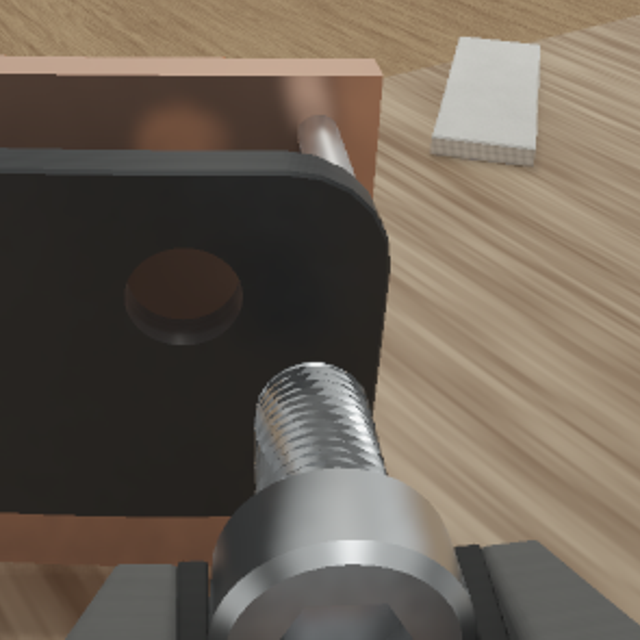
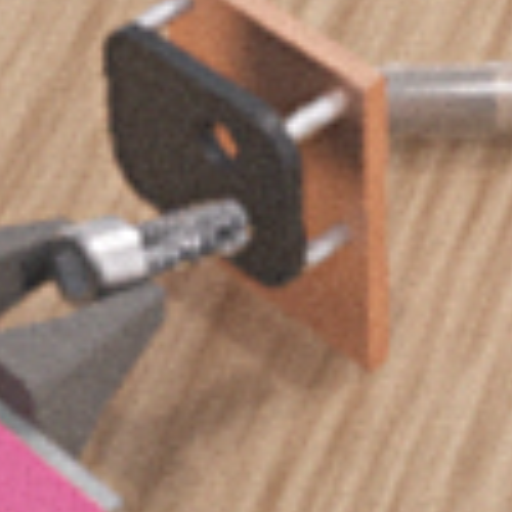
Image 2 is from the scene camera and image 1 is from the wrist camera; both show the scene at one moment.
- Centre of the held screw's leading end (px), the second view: (231, 224)
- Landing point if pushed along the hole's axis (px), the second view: (260, 206)
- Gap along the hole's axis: 8.2 mm
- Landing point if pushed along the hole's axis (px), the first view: (302, 364)
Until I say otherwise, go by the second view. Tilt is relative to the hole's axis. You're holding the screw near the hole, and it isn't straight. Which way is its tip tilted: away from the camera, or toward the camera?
away
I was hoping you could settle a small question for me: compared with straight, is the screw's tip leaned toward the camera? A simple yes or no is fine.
No
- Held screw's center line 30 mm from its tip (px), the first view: (332, 568)
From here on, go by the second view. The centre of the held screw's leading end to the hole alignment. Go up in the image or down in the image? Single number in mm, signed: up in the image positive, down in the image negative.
15.9
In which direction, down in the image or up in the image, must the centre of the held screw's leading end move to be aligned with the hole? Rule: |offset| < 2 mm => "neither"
Up
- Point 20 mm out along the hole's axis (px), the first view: (186, 420)
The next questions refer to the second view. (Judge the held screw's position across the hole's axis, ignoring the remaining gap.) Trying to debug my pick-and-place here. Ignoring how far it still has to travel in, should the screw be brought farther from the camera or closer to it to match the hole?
Farther
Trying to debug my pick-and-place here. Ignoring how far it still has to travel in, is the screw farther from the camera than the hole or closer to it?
Closer
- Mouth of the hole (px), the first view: (183, 298)
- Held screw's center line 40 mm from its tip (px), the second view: (79, 270)
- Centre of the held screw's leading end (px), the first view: (311, 410)
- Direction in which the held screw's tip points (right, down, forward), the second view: [0.77, -0.24, 0.59]
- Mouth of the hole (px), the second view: (216, 145)
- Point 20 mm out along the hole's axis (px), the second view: (145, 189)
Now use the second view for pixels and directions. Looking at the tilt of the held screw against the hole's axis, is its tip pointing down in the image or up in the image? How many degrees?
Down, 12.9°
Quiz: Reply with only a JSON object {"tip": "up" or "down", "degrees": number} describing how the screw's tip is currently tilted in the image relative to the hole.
{"tip": "down", "degrees": 12.9}
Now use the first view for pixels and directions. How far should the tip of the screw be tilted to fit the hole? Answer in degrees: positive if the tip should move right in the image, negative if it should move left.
-2.5°
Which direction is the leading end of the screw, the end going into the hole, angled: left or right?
right
